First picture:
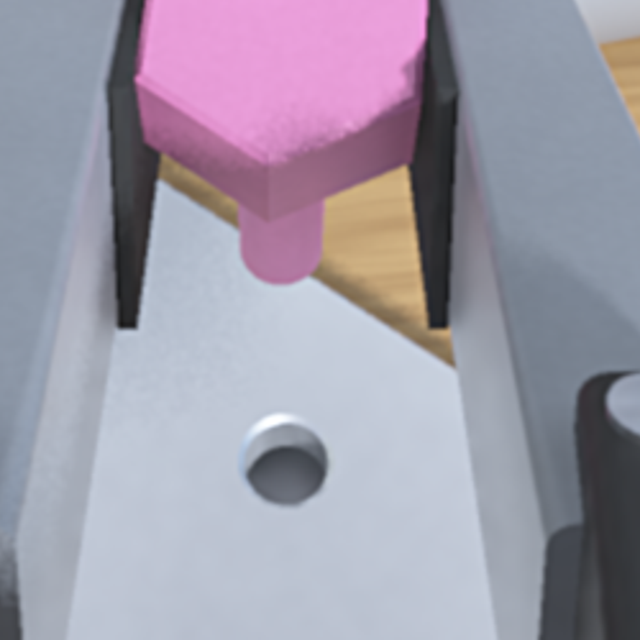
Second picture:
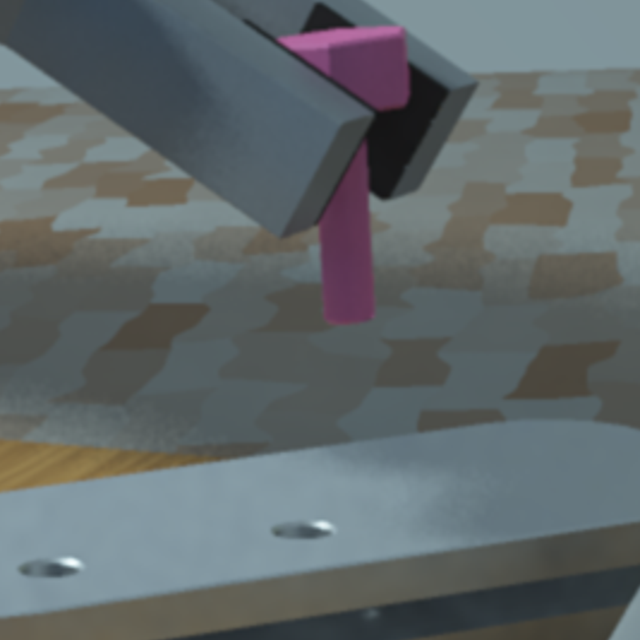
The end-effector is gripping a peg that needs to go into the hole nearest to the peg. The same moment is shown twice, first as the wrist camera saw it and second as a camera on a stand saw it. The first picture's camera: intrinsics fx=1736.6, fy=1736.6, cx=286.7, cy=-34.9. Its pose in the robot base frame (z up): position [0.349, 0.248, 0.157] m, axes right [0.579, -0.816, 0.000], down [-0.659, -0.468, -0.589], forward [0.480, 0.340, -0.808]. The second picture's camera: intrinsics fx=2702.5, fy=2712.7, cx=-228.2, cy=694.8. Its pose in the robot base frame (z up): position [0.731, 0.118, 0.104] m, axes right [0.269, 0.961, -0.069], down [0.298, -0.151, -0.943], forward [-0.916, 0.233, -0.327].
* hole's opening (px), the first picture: [286, 461]
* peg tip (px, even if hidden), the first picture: [280, 249]
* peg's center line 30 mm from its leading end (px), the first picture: [283, 73]
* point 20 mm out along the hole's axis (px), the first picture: [286, 377]
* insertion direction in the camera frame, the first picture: [0.00, 0.59, 0.81]
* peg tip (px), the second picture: [349, 320]
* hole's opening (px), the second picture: [303, 530]
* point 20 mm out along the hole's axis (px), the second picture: [302, 390]
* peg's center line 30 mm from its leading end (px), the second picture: [336, 94]
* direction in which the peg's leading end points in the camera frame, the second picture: [0.12, 0.95, 0.30]
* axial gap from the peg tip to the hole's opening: 30 mm
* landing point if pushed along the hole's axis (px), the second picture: [349, 535]
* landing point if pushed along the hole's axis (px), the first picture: [281, 391]
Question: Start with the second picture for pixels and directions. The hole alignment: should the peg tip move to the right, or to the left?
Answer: left
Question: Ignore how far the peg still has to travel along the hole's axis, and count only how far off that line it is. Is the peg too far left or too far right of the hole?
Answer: right
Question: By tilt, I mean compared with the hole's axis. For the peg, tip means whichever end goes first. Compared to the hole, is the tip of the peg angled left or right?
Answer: Right.
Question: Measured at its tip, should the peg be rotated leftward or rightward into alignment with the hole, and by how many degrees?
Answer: Leftward, 3°
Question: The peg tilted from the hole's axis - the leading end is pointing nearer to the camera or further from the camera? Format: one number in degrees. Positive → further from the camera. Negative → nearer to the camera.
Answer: -1
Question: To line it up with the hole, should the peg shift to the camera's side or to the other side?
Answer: the other side
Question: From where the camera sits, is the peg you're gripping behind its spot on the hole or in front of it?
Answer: In front
